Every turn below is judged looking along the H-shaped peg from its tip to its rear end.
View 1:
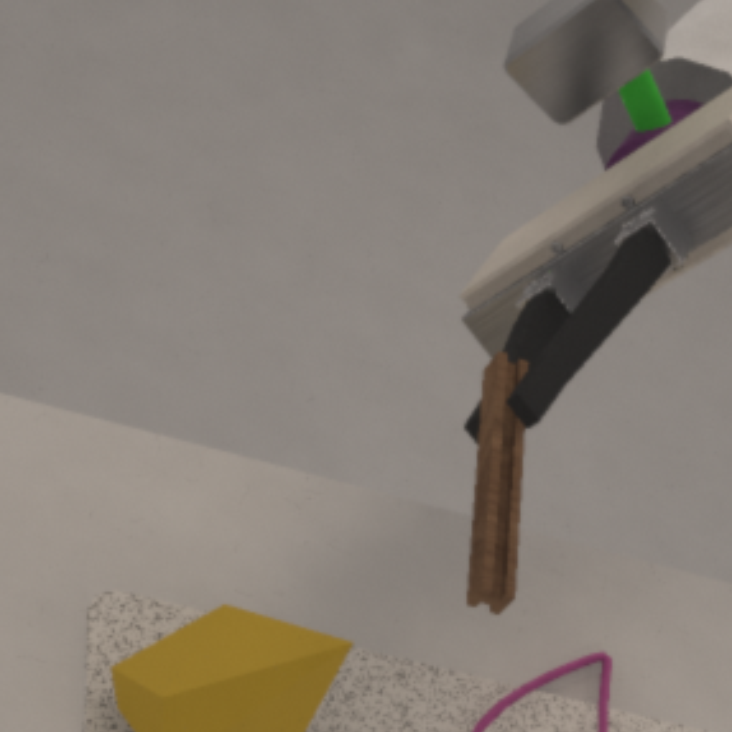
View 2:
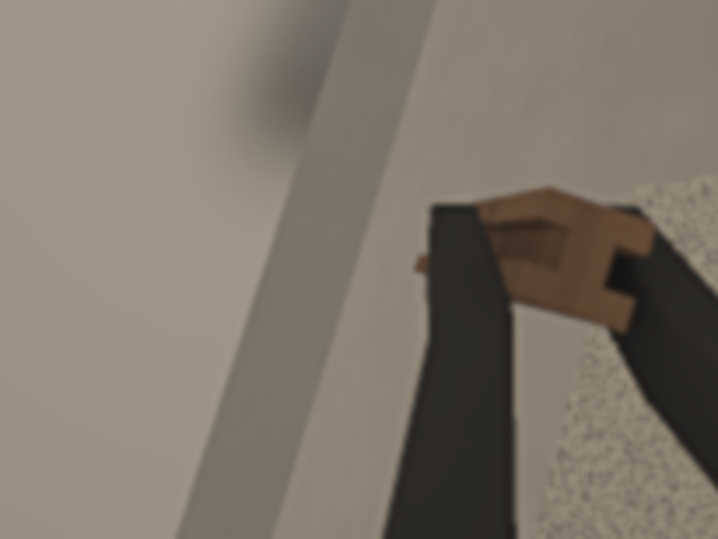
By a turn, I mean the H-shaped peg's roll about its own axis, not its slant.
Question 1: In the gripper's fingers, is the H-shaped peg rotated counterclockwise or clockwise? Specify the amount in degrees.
19° counterclockwise
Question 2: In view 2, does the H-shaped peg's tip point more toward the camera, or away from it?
away
